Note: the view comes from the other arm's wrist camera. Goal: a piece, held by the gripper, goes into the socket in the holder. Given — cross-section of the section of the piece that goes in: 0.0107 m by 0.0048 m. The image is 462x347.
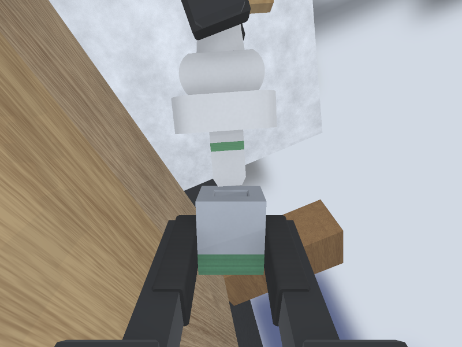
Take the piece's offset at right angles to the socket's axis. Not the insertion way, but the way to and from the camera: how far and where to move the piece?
3 mm farther from the camera
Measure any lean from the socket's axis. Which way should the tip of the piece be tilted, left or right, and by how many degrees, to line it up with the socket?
Left, 4 degrees
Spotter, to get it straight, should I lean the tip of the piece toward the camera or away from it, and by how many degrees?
Away from the camera, 3°
